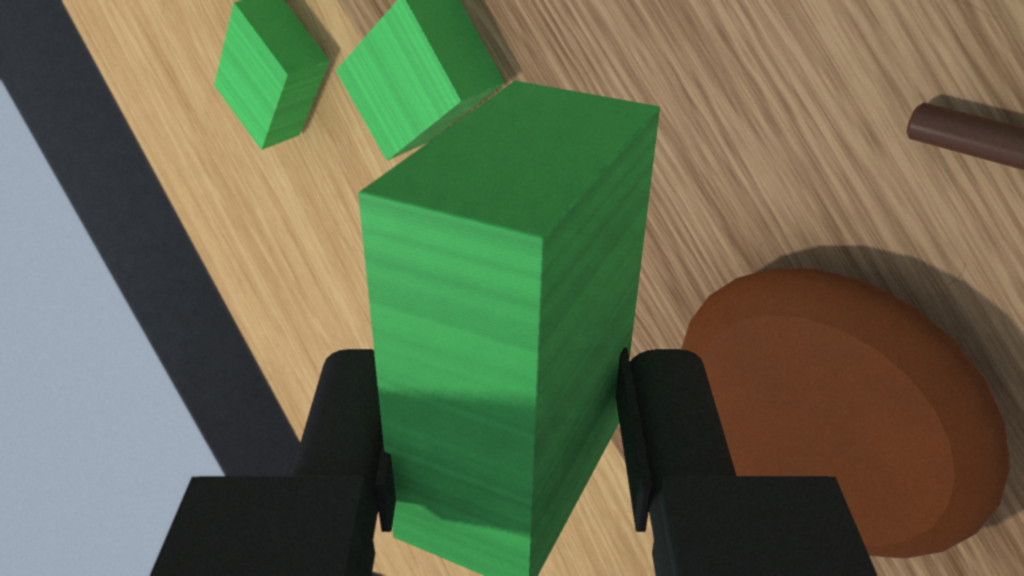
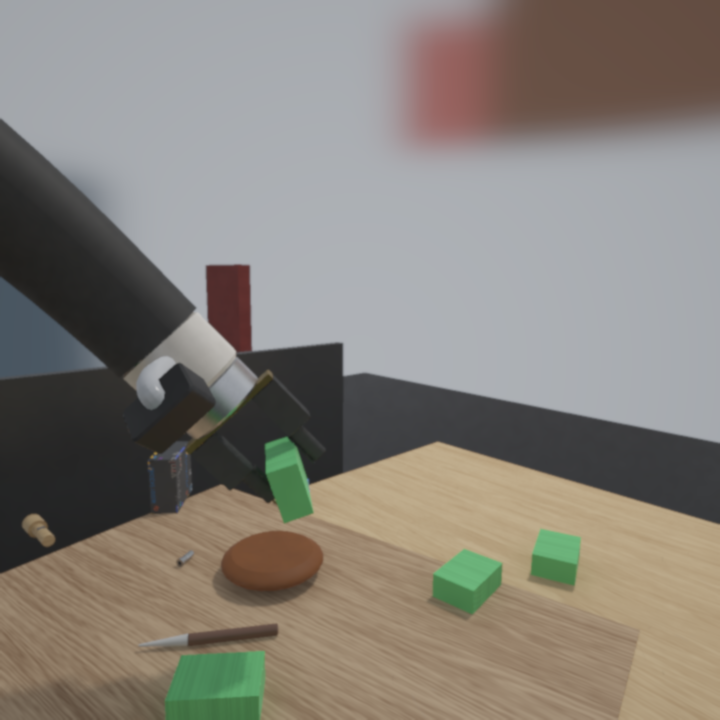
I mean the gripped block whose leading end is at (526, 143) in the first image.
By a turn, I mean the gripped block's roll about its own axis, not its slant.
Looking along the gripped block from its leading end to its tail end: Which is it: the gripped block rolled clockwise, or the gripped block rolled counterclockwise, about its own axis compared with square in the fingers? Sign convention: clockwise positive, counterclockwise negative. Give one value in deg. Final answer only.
25.5
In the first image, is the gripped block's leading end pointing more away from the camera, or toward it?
Toward
